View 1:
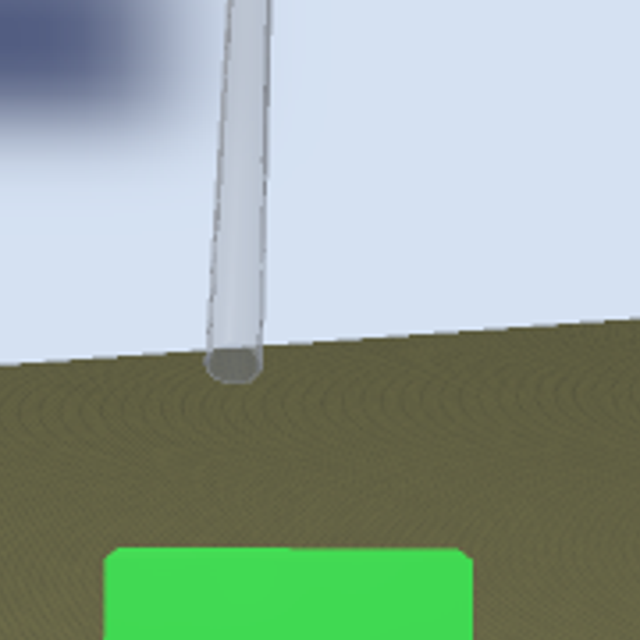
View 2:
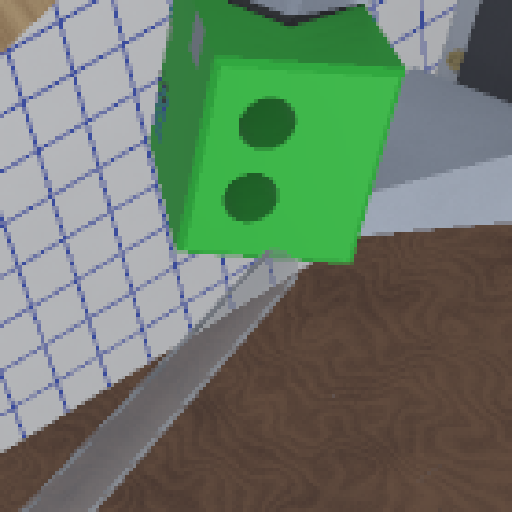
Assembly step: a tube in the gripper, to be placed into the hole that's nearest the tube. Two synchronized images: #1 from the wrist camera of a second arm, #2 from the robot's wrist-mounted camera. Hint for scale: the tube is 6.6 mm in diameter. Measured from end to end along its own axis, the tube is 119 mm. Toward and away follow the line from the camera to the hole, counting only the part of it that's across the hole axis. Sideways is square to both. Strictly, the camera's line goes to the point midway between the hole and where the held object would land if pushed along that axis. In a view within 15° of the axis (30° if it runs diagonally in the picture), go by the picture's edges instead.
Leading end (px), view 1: (233, 364)
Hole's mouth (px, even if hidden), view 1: (235, 565)
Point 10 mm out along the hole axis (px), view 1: (236, 478)
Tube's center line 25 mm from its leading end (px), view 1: (240, 220)
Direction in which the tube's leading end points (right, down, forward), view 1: [-0.02, 0.81, -0.58]
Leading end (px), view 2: (278, 268)
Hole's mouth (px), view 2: (250, 198)
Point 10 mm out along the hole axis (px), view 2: (260, 226)
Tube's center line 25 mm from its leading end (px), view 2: (216, 337)
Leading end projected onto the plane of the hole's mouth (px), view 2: (254, 200)
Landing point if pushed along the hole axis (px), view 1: (231, 564)
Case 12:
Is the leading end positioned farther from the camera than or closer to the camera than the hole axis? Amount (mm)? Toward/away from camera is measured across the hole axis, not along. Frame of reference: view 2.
0.6 mm farther
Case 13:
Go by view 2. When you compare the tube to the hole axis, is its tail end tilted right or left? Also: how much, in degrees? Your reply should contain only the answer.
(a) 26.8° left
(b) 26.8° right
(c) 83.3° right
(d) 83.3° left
a
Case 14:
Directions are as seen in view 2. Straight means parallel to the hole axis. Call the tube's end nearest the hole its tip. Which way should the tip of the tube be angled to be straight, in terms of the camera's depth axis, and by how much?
Toward the camera, 15.6°
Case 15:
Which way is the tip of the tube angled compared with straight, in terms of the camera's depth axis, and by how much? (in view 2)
Away from the camera, 15.6°
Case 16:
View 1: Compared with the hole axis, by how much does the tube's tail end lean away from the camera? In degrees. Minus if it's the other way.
30.7
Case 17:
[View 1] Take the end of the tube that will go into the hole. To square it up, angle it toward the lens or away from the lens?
Away from the lens
